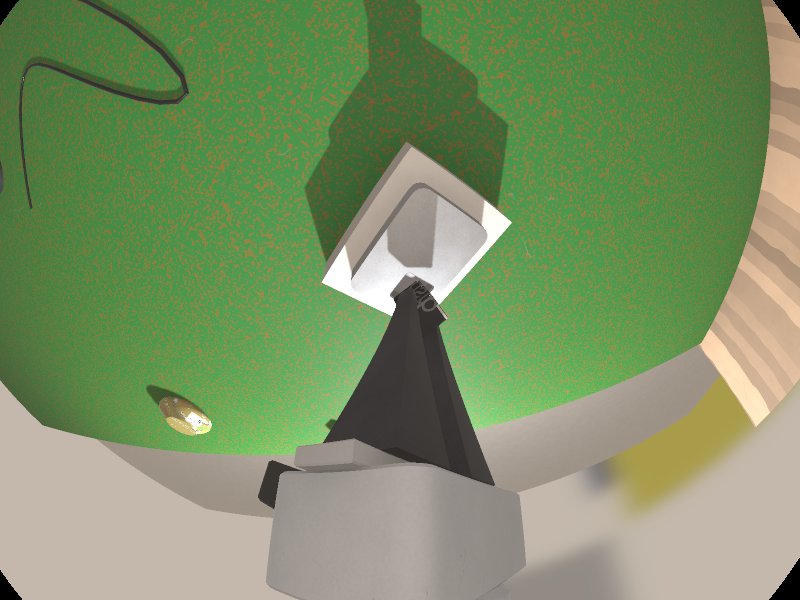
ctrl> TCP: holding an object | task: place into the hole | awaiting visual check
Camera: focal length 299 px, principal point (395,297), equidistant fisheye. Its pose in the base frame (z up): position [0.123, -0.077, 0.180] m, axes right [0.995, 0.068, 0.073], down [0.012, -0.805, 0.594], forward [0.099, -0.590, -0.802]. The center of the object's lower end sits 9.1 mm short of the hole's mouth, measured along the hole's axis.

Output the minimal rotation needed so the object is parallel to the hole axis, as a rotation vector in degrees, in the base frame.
[13, -8, 0]
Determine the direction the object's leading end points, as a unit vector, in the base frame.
[-0.14, -0.23, -0.96]
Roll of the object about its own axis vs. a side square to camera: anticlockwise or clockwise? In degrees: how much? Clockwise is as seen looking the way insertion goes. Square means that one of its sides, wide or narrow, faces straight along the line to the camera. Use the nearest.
2° anticlockwise
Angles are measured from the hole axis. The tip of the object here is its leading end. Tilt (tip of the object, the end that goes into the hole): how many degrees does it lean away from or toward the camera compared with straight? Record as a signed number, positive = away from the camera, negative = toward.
11°
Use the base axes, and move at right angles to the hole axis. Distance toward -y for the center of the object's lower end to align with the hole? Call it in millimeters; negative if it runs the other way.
0.2
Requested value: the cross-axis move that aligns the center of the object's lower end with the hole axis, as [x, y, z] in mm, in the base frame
[-0.1, -0.2, 0.0]
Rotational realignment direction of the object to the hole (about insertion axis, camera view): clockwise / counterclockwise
counterclockwise
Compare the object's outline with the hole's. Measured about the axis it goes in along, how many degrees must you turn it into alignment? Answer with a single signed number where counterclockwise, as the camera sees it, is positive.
+22 degrees
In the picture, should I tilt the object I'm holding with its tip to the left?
No
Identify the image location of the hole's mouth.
(411,291)
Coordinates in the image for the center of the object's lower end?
(414,300)
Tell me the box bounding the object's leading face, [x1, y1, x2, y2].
[392, 278, 434, 320]
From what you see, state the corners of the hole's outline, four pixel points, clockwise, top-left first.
(408,272), (433,286), (415,308), (390,295)
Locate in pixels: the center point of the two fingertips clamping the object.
(418,304)
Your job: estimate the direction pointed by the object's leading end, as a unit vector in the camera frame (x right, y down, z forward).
[-0.22, -0.39, 0.90]
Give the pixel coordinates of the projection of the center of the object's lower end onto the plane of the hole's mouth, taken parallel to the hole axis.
(412,290)
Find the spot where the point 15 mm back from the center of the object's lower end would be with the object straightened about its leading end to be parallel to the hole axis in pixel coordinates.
(417,316)
